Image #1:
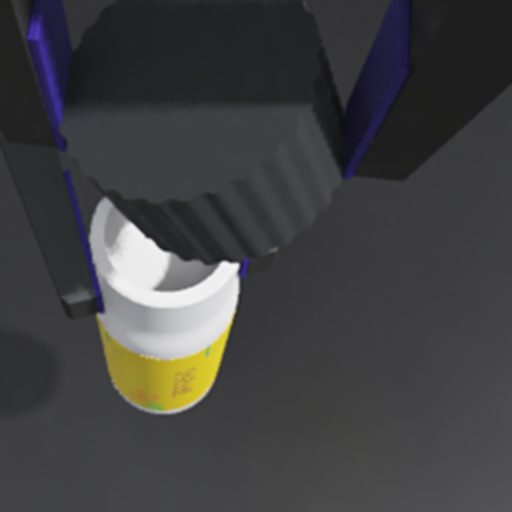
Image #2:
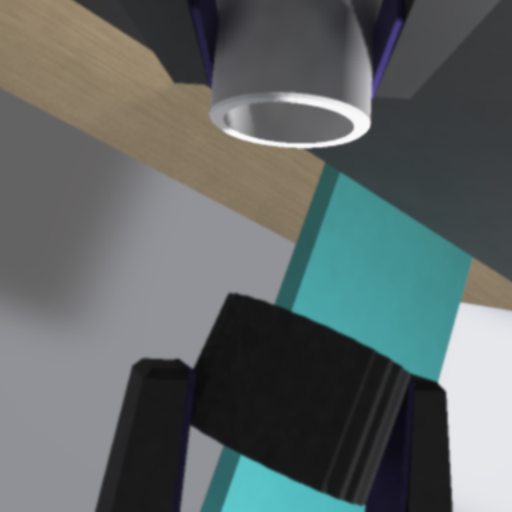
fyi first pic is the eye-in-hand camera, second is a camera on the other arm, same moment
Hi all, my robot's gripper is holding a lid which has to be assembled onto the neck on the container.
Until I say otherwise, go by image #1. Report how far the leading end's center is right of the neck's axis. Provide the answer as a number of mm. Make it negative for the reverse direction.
+8.7

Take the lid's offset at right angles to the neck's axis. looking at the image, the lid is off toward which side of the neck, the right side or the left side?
the right side

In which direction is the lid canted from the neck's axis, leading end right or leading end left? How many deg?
21° right

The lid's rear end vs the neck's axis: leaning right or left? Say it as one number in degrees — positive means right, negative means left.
-21

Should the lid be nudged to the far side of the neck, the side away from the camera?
Yes
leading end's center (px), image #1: [229, 155]
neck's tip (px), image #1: [166, 233]
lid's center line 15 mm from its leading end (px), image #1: [196, 100]
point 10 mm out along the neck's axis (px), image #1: [167, 210]
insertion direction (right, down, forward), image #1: [0.03, 0.34, 0.94]
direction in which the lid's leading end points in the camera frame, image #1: [0.38, 0.33, 0.87]
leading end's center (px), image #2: [316, 334]
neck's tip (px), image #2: [288, 125]
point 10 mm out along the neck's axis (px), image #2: [284, 180]
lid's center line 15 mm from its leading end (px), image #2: [281, 420]
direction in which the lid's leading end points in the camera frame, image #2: [0.41, -0.87, 0.29]
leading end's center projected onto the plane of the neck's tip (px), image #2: [327, 136]
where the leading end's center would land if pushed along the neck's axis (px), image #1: [213, 249]

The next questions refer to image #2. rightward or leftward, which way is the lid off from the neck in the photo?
rightward

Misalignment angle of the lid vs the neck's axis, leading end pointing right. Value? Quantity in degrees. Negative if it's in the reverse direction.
+19

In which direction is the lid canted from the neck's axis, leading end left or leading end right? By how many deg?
19° right
